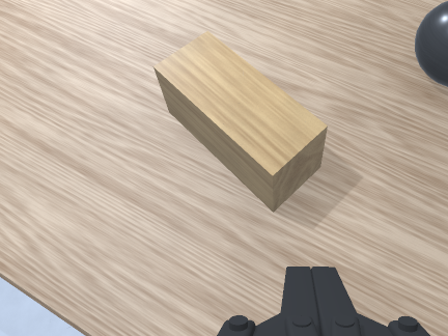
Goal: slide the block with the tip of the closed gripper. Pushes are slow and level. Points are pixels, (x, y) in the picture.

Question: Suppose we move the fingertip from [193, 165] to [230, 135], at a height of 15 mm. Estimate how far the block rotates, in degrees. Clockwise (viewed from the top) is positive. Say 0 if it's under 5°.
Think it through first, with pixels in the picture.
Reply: In the picture, it goes mostly right.
The center of mass is at [239, 118]. Projected to the push's height, it's at [240, 127].
The push's line passes through the center of mass.
Pushing right, through the center of mass, slides it with almost no turn.
Answer: 0
